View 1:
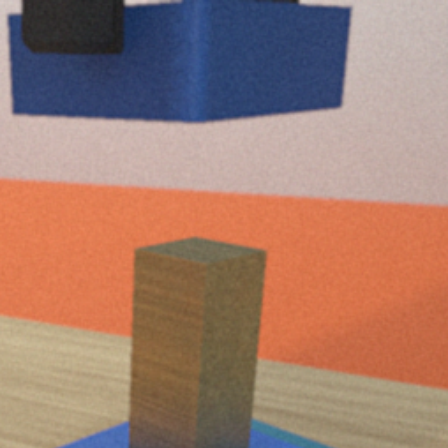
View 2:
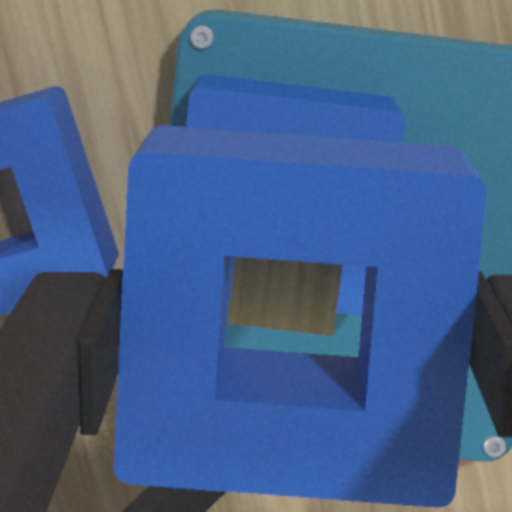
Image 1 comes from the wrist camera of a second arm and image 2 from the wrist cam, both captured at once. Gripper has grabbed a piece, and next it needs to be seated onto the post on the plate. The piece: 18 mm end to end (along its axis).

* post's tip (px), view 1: (200, 249)
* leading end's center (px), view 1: (176, 111)
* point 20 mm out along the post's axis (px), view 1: (206, 146)
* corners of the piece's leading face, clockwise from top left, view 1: (6, 115), (160, 103), (346, 108), (199, 123)
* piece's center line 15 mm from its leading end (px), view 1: (178, 27)
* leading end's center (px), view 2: (295, 287)
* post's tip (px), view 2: (286, 279)
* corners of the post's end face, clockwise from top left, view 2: (239, 221), (347, 234), (333, 336), (227, 323)
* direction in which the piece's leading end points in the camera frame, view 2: [0.03, -0.16, 0.99]
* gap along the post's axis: 26.0 mm
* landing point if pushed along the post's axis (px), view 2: (293, 234)
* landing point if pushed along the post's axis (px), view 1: (170, 242)
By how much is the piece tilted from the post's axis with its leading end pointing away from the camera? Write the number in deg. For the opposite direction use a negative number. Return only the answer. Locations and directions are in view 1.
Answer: 0
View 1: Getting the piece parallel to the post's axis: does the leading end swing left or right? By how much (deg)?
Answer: left, 1 degree
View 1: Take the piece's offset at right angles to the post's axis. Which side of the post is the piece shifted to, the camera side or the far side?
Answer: The far side, 5.7 mm.
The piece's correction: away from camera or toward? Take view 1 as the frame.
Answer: Toward the camera.
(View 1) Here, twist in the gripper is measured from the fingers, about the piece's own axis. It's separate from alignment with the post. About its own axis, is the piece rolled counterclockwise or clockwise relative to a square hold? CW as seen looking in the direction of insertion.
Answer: clockwise
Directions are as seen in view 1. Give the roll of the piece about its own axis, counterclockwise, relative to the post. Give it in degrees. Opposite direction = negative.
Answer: 3
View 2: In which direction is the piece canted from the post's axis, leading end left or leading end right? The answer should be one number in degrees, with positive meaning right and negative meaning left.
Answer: 1
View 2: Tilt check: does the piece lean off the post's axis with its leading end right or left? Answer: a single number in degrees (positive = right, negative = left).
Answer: 1
